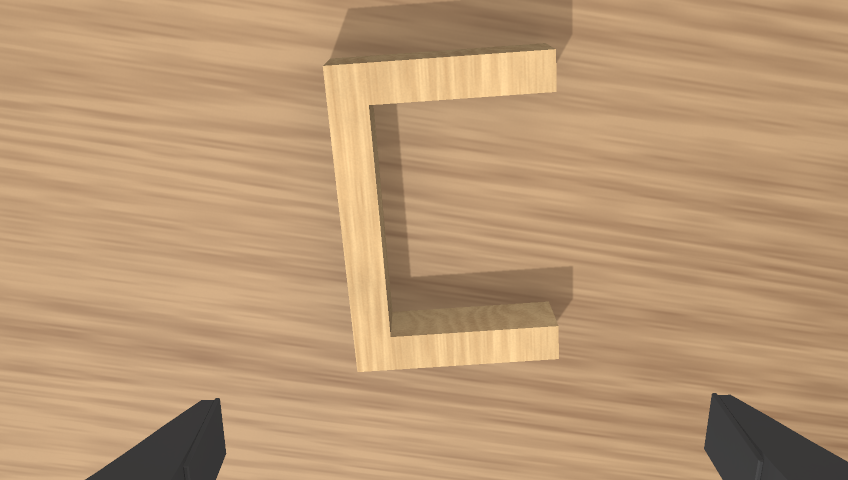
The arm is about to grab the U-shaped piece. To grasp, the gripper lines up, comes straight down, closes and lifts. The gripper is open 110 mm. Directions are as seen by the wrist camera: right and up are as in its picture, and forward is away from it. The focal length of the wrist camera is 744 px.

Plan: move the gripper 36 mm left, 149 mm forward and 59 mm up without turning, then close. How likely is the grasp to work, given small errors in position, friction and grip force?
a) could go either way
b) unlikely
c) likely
c

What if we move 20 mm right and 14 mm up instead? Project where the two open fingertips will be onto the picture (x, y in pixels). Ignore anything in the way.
(310, 365) and (793, 360)

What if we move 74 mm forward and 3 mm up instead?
(284, 359) and (621, 356)
